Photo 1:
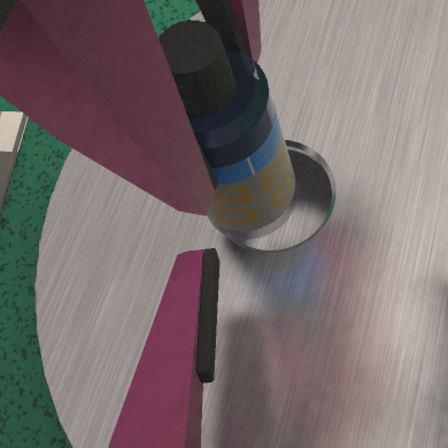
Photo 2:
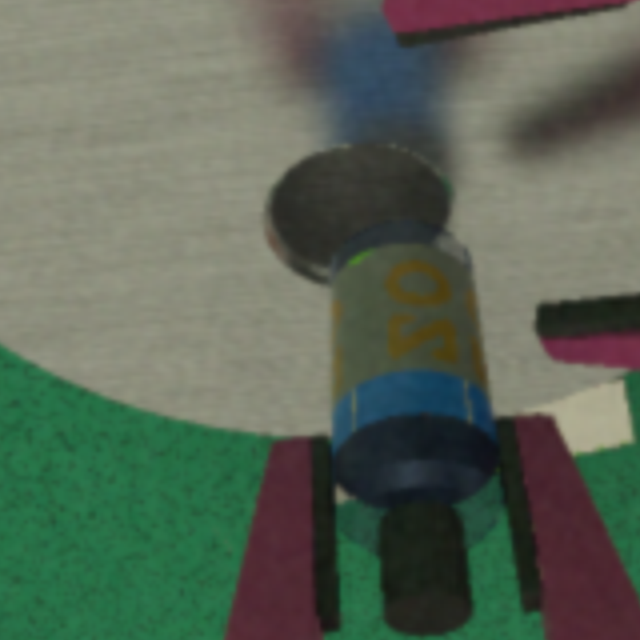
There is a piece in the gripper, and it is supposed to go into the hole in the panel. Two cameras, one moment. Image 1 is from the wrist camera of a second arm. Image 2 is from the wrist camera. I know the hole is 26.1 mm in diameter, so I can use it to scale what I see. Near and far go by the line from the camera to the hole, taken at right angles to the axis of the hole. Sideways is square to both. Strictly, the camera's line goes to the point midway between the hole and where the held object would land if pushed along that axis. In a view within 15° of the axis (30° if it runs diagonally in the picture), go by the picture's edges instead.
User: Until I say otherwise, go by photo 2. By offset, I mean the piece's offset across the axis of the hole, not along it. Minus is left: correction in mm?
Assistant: -5.1 mm
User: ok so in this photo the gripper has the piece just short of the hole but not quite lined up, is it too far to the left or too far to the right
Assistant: too far to the right
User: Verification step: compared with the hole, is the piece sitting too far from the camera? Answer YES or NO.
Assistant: YES
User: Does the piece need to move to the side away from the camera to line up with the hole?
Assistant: No
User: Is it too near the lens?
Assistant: No
